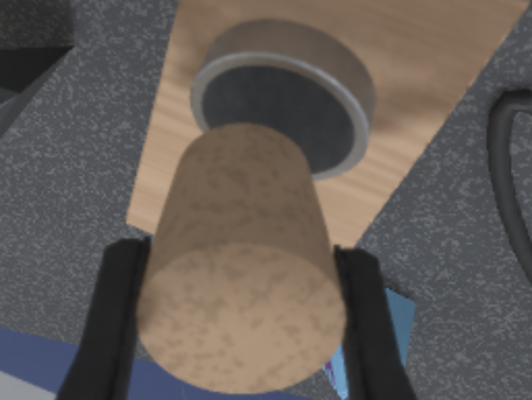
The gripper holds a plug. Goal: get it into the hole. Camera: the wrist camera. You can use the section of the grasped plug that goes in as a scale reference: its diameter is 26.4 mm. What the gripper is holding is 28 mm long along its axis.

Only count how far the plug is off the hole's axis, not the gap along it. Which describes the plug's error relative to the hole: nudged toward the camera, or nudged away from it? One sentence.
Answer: It's nudged away from the camera.

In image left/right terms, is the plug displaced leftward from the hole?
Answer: Yes

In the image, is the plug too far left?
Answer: Yes

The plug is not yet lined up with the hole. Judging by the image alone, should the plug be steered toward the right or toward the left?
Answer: Toward the right

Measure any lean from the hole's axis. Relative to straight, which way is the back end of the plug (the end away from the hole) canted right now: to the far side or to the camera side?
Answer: Camera side

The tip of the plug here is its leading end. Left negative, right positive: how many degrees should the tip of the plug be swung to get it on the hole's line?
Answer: 12°
